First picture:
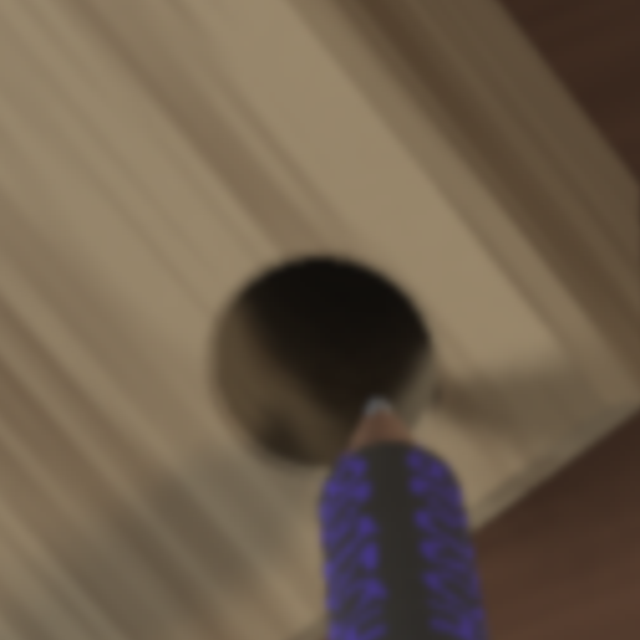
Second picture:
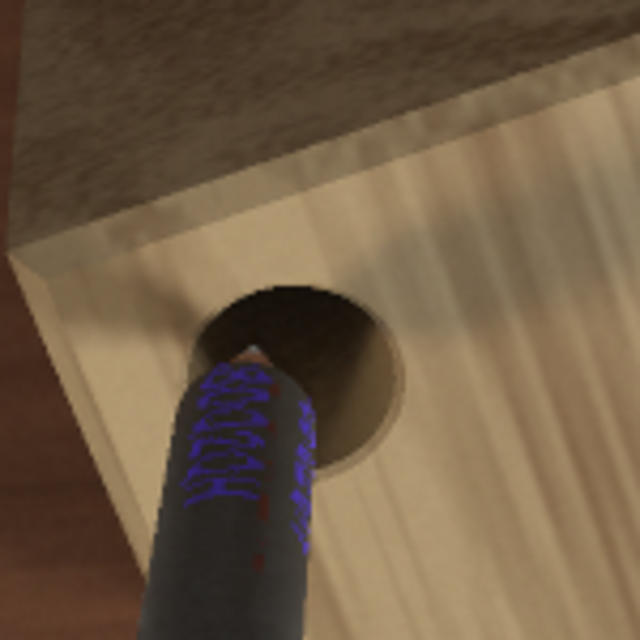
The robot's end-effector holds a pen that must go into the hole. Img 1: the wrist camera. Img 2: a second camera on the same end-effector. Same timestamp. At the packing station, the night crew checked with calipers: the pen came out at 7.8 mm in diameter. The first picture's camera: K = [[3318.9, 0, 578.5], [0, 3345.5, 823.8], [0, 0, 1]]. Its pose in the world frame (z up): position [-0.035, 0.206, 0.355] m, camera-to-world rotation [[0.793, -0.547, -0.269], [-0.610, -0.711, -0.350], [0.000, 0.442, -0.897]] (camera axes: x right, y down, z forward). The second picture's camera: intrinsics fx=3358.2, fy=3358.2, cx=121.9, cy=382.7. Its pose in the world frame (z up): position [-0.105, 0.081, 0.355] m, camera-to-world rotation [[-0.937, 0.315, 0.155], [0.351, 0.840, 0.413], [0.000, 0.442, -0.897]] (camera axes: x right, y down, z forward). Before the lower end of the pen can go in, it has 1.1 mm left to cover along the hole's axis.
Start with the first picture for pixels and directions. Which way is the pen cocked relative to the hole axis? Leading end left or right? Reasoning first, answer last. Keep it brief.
Leading end at (378, 405)
20 mm back along its center line: (399, 568)
If it were straight, that would be at (356, 535)
The difference has a component of 48.2 px right
At about 19.6 px/mm, that's 48.2 / 19.6 = 2.5 mm
Its tail end leans asin(2.5 / 20) = 7° that way, so its leading end points left
So: Left

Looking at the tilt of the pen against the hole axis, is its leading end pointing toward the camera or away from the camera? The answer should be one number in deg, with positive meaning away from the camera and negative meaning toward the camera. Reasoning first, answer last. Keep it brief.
Leading end at (378, 405)
20 mm back along its center line: (399, 568)
If it were straight, that would be at (356, 535)
The difference has a component of 25.8 px away from the camera
At about 18.33 px/mm, that's 25.8 / 18.33 = 1.4 mm
Its tail end leans asin(1.4 / 20) = 4° that way, so its leading end points toward the camera
So: -4

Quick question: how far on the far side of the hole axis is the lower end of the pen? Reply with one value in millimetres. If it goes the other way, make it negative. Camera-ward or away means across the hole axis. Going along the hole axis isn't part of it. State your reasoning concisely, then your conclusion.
The first picture: leading end at (378, 405), hole at (324, 367)
The second picture: leading end at (253, 352), hole at (291, 384)
Let g be the gap along the axis, d the offset away from the first picture's camera, and s the offset to the right in the first picture
s ≈ 3.3 mm
In the first picture it looks 1.4 mm out along the axis: 0.32 g + 0.95 d - 0.03 s = 1.4
In the second picture it looks -2.1 mm out along the axis: 0.44 g - 0.73 d - 0.52 s = -2.1
Solving: g = 1.1 mm, d = 1.2 mm
So: +1.2

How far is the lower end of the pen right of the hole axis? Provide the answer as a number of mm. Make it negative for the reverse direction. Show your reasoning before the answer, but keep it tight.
Leading end at (378, 405), hole at (324, 367)
Gap along the axis ≈ 1.1 mm
Pushed straight in, it lands at (379, 398)
Its miss has a component of 59.3 px right
Scale that way ≈ 17.74 px/mm
Offset = 59.3 / 17.74 = 3.3 mm
So: +3.3
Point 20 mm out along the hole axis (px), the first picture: (297, 493)
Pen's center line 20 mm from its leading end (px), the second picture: (239, 472)
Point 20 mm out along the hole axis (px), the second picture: (308, 547)
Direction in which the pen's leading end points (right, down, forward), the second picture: [0.07, -0.33, 0.94]
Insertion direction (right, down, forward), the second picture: [0.00, -0.44, 0.90]
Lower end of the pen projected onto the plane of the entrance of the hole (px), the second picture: (252, 344)

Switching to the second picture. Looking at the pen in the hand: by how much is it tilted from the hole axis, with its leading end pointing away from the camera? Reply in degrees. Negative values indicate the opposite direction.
+7

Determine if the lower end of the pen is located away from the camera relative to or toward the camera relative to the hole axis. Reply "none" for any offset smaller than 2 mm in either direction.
Toward

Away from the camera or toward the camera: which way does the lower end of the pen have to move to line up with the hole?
Away
